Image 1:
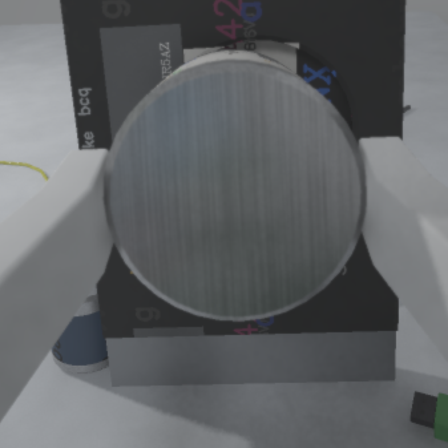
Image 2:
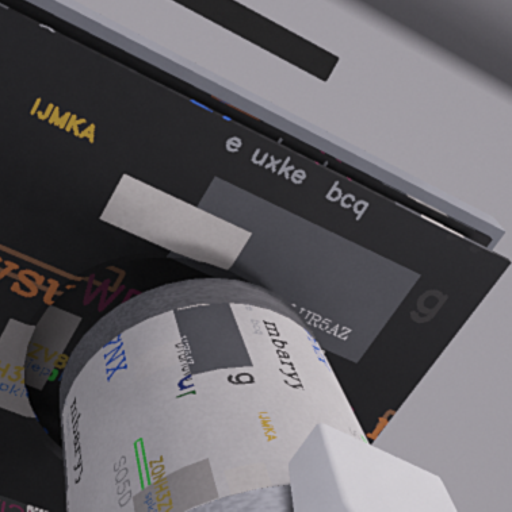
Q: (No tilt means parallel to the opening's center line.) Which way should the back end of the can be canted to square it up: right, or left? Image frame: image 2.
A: It should be canted left.
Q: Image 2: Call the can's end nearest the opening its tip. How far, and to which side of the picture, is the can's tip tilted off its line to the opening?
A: 8.4° to the left
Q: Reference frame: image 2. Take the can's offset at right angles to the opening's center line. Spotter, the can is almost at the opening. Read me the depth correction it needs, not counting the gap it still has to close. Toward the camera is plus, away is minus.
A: -7 mm
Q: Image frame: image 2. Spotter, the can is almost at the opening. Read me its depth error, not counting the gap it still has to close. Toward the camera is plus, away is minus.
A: +7 mm
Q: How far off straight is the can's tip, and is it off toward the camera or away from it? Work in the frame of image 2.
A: 5.7°, toward the camera
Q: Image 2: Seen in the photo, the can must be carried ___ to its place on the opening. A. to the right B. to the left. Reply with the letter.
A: B
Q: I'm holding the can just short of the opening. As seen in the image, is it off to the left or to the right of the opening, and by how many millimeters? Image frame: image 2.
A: To the right, 7 mm
